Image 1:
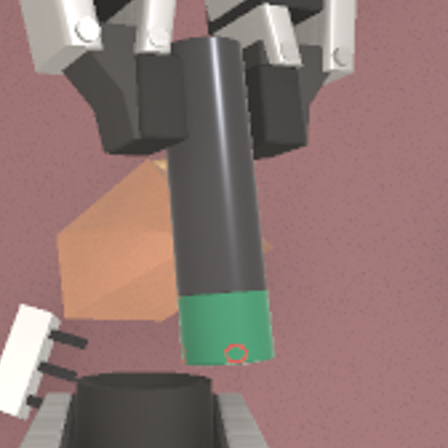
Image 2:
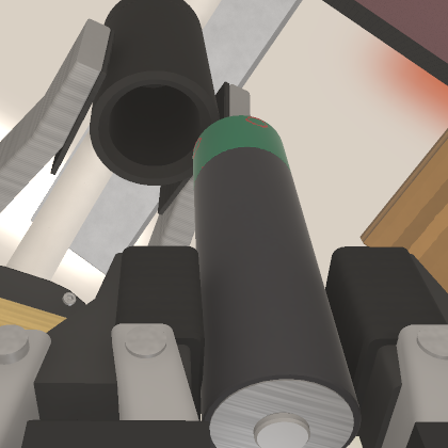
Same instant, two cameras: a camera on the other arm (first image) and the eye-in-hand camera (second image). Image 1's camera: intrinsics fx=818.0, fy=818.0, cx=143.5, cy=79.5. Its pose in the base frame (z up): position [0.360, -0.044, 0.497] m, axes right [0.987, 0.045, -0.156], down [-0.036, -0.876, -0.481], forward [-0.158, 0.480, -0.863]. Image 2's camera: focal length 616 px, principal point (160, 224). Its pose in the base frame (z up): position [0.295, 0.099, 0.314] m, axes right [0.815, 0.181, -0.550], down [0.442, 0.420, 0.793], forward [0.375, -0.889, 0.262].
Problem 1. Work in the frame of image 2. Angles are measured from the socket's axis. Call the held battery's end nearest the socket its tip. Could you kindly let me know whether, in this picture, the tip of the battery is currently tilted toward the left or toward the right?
The tip is tilted toward the right.
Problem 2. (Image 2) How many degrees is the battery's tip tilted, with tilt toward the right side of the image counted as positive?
2°
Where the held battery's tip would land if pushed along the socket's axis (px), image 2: (236, 148)
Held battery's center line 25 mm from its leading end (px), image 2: (249, 227)
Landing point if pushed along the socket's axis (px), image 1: (228, 377)
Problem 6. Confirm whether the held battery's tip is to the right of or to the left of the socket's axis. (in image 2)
Right
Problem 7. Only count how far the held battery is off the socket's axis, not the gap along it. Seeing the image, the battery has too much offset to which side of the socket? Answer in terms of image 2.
The right
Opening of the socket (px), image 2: (155, 131)
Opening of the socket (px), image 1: (144, 380)
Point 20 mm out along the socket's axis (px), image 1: (144, 273)
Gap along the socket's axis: 3 mm
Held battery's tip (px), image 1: (228, 361)
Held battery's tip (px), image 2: (238, 156)
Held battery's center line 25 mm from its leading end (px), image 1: (216, 233)
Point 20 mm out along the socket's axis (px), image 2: (157, 189)
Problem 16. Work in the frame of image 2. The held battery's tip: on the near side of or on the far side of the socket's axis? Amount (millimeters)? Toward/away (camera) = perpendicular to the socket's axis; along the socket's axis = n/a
6 mm to the far side
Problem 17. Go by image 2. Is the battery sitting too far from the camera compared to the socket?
Yes
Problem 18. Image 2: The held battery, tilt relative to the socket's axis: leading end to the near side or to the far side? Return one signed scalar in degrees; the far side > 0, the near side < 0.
4
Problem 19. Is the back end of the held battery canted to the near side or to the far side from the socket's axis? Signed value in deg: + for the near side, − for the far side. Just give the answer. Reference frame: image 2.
4
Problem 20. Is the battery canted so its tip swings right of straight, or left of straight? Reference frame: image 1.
Right
